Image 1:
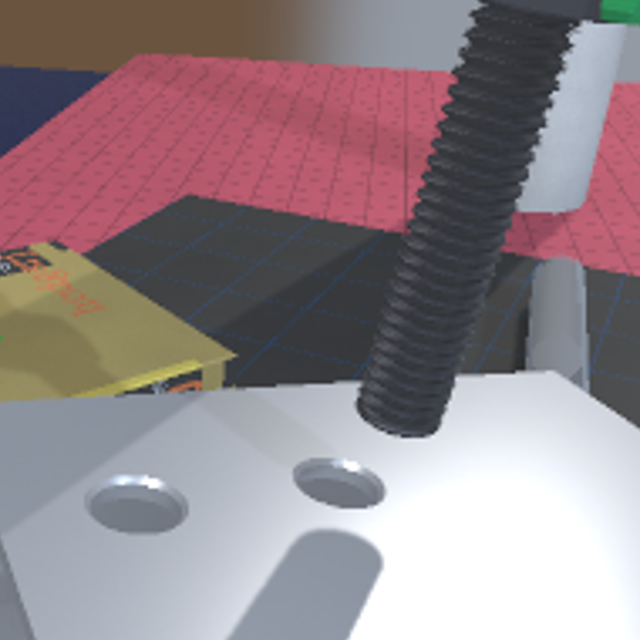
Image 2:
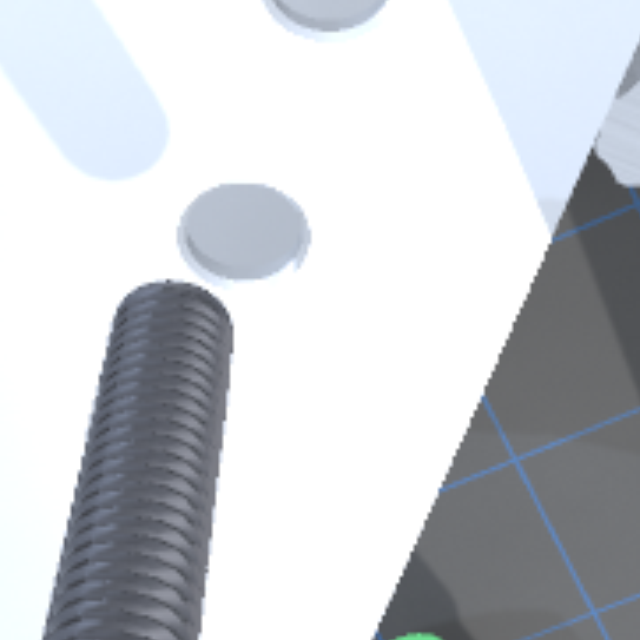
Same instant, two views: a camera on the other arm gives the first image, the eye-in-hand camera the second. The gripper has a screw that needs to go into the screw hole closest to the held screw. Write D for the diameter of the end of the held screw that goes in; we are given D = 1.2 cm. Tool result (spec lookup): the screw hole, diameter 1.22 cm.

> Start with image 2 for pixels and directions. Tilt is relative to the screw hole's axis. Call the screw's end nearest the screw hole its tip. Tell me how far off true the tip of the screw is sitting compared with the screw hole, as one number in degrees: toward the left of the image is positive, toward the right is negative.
-3.3°
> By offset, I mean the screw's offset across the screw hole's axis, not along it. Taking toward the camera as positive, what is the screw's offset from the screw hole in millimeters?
-0.8 mm
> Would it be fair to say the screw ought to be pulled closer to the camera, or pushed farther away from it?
pulled
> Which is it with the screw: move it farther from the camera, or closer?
Move it closer to the camera, 0.8 mm.
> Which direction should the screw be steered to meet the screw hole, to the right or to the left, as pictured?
It should be steered to the right.
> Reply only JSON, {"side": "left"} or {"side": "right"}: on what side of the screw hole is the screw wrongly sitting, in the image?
{"side": "left"}
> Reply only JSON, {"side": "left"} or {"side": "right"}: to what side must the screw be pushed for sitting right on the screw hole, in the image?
{"side": "right"}
